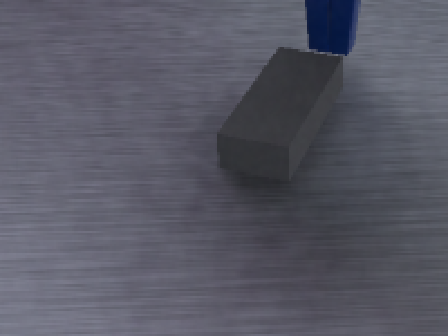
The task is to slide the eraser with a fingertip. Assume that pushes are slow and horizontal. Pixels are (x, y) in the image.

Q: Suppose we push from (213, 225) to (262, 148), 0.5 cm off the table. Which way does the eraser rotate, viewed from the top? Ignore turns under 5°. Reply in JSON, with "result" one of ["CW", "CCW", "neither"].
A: {"result": "neither"}

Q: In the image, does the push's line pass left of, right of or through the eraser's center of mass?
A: Through it

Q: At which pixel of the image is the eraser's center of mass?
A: (283, 109)
